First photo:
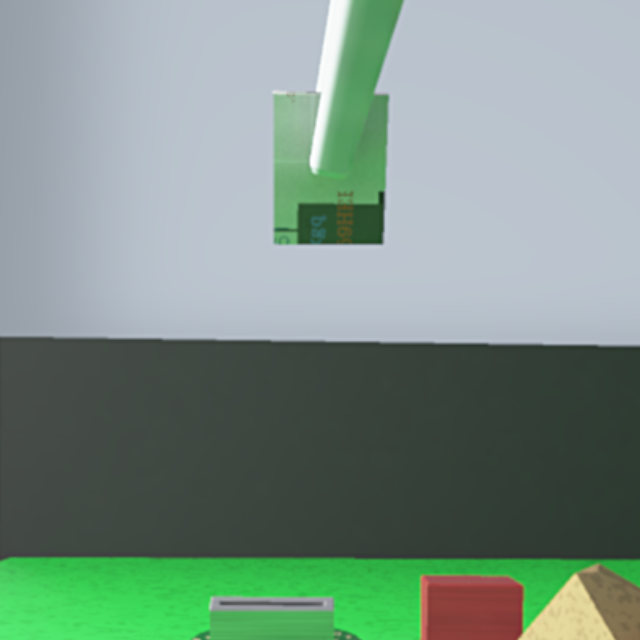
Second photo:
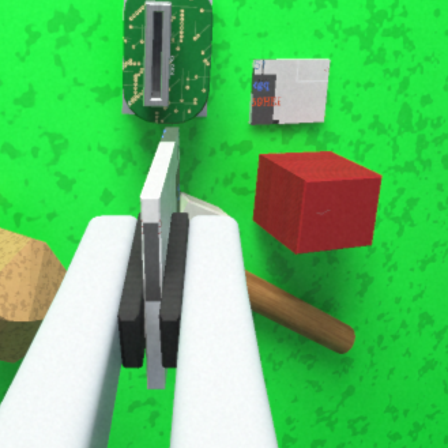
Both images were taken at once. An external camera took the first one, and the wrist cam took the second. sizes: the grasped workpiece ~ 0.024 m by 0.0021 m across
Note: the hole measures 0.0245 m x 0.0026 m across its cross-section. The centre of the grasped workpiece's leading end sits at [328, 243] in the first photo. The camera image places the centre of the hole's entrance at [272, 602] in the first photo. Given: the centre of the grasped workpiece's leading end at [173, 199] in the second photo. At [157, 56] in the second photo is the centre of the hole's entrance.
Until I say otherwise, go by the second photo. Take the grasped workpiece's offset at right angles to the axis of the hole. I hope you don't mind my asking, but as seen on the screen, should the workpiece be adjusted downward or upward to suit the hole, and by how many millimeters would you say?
Upward, 12.4 mm

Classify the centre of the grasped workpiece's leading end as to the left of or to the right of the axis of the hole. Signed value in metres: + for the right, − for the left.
0.0024

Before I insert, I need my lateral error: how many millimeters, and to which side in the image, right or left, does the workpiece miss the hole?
2.4 mm, right

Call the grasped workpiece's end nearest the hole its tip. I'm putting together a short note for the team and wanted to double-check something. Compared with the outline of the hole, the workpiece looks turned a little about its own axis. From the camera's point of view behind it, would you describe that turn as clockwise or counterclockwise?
Counterclockwise

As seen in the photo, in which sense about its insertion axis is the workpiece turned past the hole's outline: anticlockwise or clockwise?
anticlockwise

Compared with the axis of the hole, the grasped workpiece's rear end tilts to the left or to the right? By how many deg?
6° left

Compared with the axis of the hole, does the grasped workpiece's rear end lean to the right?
no
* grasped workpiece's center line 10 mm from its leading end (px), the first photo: [329, 197]
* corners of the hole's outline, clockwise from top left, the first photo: [220, 600], [324, 600], [324, 605], [220, 604]
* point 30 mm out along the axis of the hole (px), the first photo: [272, 482]
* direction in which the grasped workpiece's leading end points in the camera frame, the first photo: [-0.02, 0.91, 0.41]
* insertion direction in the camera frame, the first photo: [-0.02, 0.95, 0.32]
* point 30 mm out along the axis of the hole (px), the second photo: [156, 72]
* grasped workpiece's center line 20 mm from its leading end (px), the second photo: [162, 252]
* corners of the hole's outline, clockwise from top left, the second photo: [153, 11], [162, 12], [160, 99], [151, 98]
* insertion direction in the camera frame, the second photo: [-0.10, -0.26, 0.96]
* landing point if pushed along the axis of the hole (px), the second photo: [166, 99]
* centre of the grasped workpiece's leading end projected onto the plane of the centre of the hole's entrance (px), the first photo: [324, 597]
